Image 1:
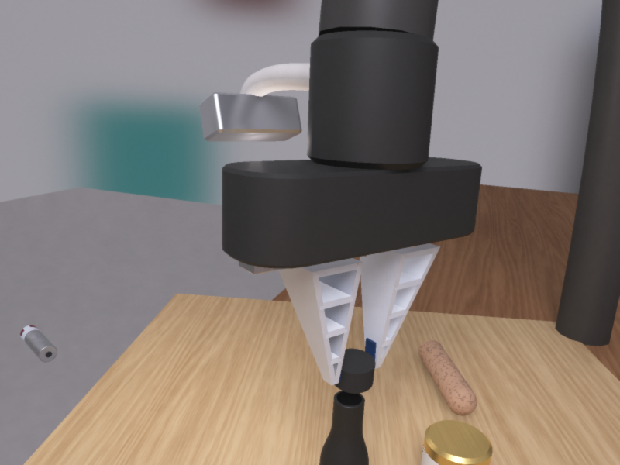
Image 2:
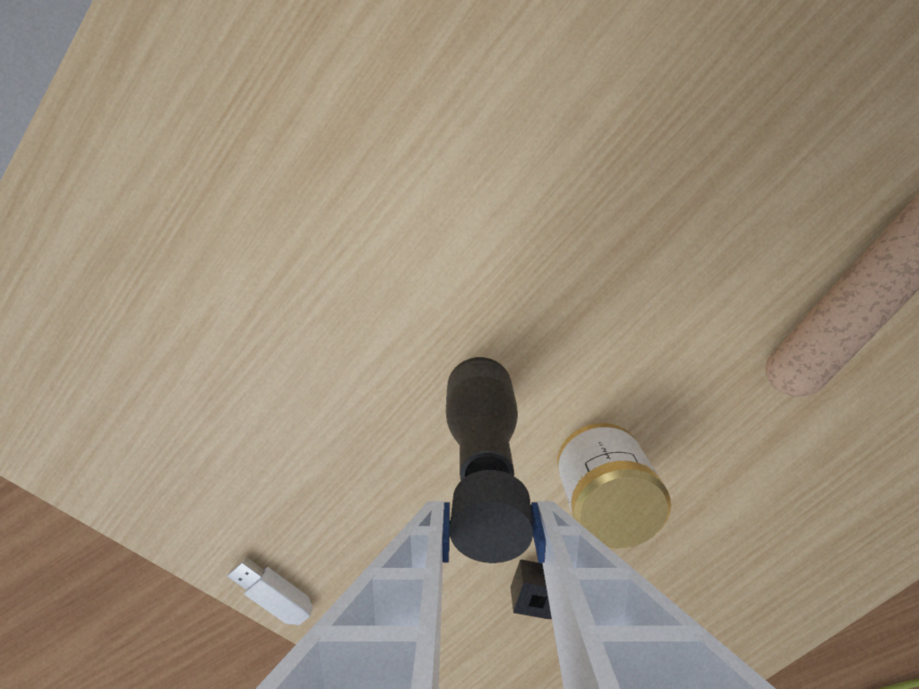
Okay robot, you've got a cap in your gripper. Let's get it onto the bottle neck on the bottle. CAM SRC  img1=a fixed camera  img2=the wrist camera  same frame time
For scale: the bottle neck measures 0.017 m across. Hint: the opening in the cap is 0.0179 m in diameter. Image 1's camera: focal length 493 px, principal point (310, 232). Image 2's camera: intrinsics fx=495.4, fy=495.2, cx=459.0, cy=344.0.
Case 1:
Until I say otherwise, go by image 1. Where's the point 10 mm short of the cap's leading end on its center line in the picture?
(353, 364)
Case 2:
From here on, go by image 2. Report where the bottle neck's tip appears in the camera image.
(487, 475)
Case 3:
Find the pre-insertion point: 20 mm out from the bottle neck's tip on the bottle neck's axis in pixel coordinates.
(491, 519)
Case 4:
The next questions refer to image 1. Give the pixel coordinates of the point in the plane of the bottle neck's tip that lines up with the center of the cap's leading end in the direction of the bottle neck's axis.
(350, 398)
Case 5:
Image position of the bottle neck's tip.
(349, 398)
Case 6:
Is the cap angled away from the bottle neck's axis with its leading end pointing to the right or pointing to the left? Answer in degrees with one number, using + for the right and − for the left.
-1
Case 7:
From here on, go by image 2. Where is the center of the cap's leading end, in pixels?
(491, 499)
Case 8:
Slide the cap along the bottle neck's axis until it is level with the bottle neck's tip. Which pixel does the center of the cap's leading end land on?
(489, 476)
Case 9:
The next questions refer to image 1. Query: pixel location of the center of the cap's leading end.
(352, 380)
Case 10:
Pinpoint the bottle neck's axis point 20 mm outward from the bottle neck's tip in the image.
(352, 365)
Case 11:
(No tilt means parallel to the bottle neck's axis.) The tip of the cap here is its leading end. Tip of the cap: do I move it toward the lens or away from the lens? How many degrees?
Toward the lens, 7°
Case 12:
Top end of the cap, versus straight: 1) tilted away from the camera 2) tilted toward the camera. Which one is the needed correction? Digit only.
1
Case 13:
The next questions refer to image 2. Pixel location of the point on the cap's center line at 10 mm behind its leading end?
(490, 526)
